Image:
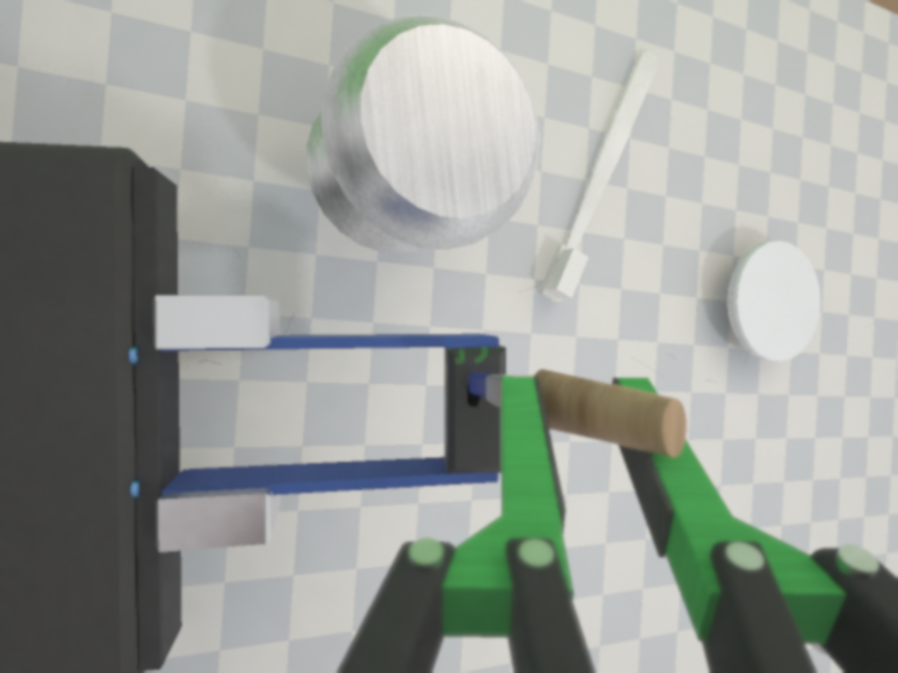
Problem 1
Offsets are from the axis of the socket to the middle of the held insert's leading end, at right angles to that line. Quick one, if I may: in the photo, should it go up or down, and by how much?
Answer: Down, 3.6 mm

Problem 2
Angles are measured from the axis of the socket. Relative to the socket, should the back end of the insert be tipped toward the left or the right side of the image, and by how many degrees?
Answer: Toward the left side, 22 degrees

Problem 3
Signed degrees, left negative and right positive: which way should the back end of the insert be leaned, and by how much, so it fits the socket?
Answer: -22°

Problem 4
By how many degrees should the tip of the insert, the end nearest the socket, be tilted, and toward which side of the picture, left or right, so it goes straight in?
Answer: 22° to the right
